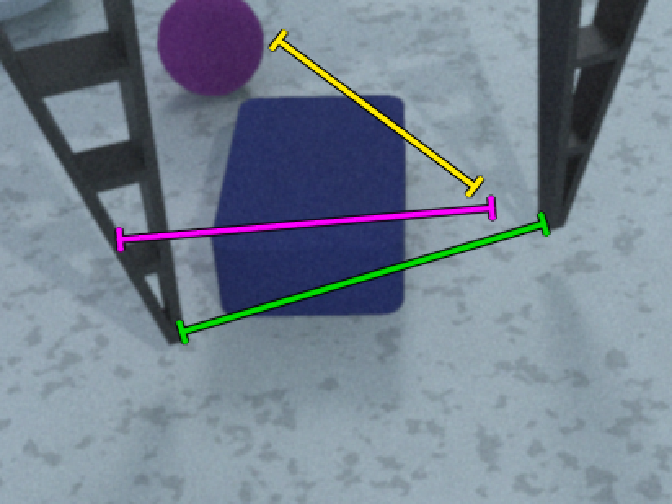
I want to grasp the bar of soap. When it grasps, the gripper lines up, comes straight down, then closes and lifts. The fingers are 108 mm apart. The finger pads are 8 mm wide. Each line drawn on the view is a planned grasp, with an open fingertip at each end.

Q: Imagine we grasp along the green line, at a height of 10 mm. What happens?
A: It slips out as the fingers close.
